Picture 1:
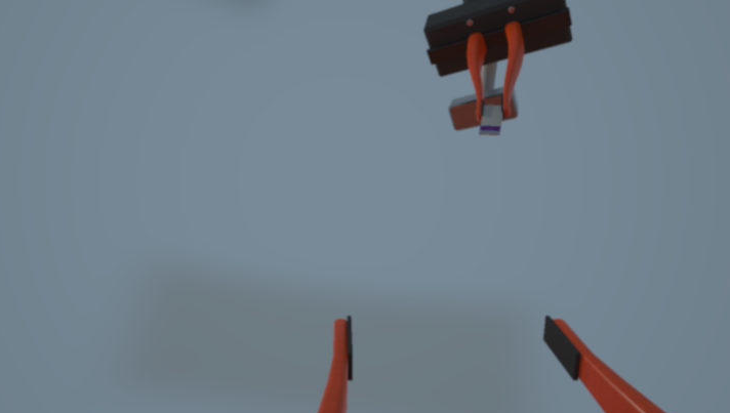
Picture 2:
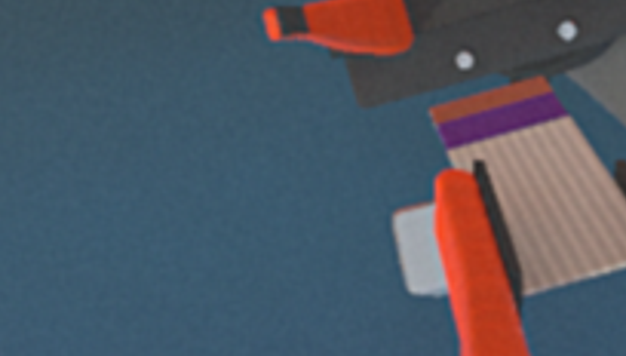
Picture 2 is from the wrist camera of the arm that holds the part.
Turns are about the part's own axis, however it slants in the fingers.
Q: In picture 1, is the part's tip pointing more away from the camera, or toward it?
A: Toward

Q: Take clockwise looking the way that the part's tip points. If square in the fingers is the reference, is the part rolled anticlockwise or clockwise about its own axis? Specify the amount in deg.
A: Anticlockwise, 15 degrees
